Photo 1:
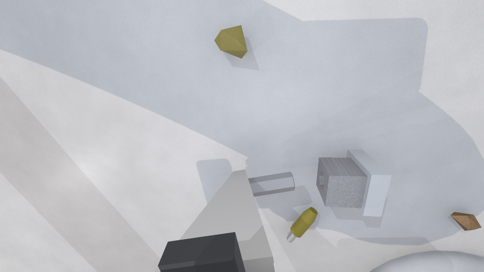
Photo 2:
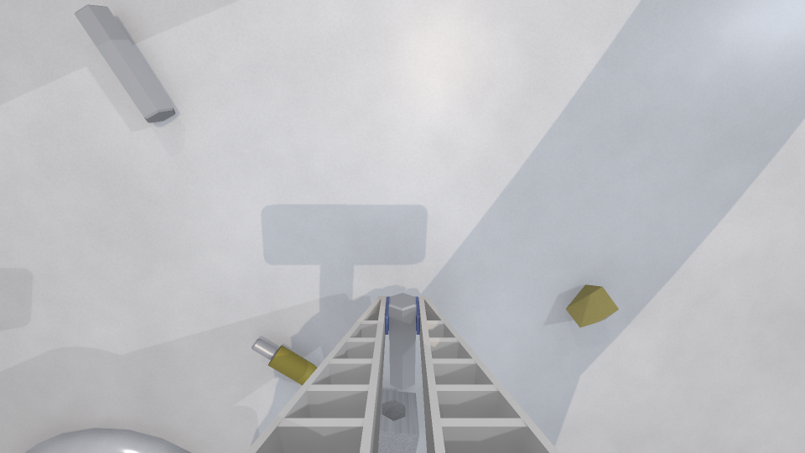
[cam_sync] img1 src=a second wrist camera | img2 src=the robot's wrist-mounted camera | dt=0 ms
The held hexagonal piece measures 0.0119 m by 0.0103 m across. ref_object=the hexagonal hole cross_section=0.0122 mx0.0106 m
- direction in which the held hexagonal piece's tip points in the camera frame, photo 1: [0.98, -0.17, -0.06]
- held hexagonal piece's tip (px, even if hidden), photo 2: (402, 380)

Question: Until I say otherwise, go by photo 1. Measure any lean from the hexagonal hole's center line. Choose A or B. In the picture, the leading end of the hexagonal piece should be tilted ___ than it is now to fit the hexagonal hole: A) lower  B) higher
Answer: A

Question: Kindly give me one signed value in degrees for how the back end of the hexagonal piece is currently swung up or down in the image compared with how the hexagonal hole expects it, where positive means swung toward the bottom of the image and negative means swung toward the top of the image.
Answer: +10°
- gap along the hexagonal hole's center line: 19 mm
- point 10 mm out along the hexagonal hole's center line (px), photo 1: (305, 180)

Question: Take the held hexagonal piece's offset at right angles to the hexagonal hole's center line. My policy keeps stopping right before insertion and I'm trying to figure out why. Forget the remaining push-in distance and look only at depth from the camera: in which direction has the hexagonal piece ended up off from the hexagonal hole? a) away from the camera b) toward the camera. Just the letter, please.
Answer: b

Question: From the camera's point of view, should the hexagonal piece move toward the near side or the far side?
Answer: Toward the far side.

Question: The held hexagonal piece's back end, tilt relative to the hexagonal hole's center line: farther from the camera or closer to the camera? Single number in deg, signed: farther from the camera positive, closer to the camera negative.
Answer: -1

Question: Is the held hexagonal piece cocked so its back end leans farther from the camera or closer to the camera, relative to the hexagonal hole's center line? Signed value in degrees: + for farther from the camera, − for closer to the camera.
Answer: -1
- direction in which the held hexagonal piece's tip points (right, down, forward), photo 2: [0.00, 0.94, 0.35]
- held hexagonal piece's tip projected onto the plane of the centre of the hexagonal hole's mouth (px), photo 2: (396, 416)
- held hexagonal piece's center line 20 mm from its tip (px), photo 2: (402, 341)
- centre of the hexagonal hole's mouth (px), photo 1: (321, 180)
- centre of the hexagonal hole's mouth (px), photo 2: (393, 409)
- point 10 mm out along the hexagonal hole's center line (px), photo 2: (396, 391)
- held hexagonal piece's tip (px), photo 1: (292, 180)
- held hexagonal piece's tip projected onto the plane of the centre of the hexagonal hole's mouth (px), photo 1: (323, 181)

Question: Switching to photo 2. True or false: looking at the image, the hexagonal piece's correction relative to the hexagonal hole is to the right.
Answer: False

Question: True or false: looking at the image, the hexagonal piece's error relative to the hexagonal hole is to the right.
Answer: True

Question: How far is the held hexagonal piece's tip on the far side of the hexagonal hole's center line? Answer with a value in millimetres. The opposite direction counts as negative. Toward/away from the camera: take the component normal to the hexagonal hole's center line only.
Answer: -3

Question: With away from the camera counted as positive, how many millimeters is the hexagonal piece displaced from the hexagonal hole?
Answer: -3 mm
